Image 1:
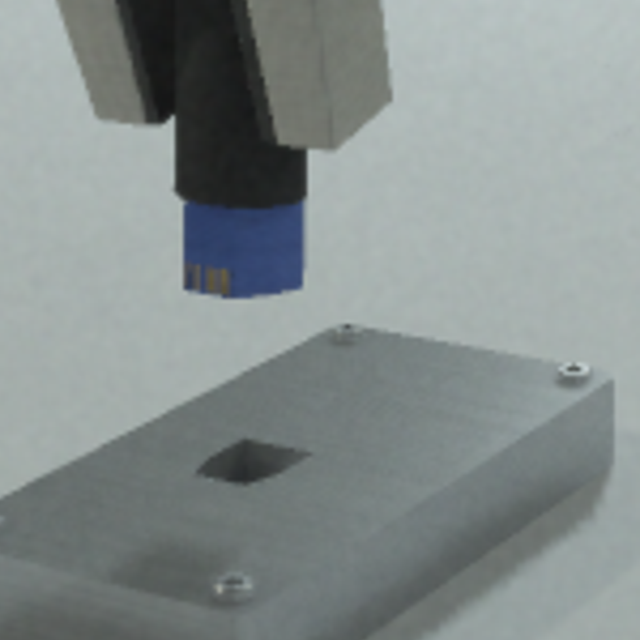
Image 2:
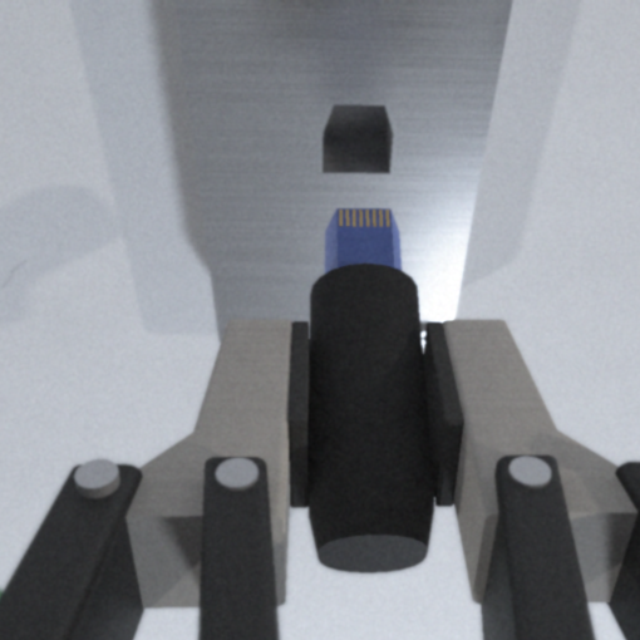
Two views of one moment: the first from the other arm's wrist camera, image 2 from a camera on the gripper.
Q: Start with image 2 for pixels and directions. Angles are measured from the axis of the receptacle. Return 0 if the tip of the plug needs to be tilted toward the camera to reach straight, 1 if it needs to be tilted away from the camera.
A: 1

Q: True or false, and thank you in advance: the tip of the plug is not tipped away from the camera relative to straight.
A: True

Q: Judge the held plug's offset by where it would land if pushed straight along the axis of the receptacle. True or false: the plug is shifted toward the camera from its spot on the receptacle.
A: False
